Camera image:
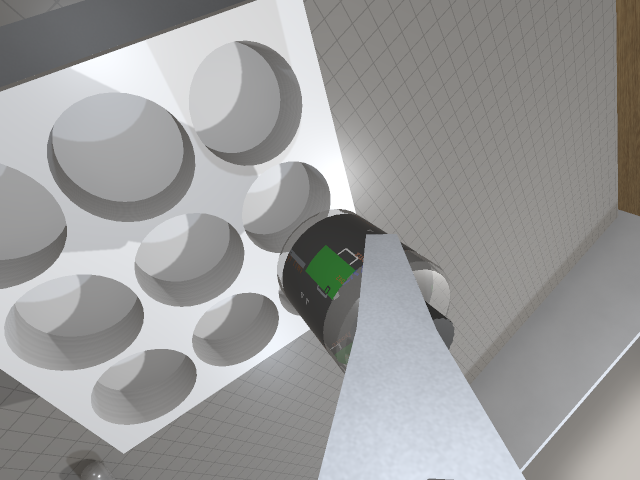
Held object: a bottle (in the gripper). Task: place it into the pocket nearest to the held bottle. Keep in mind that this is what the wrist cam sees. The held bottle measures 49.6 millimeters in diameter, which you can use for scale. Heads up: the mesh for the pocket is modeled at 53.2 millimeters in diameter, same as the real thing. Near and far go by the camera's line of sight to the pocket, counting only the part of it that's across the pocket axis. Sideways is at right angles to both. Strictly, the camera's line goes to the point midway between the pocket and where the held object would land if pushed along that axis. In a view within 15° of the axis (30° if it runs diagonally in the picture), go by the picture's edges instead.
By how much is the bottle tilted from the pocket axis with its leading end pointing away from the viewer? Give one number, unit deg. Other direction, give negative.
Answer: 2
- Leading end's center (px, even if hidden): (325, 258)
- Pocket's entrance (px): (289, 209)
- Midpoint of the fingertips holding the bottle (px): (379, 303)
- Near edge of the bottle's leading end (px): (294, 232)
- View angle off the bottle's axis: 42 degrees
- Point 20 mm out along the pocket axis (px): (306, 223)
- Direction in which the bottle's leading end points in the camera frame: [-0.48, -0.41, 0.78]
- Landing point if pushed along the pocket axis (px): (285, 222)
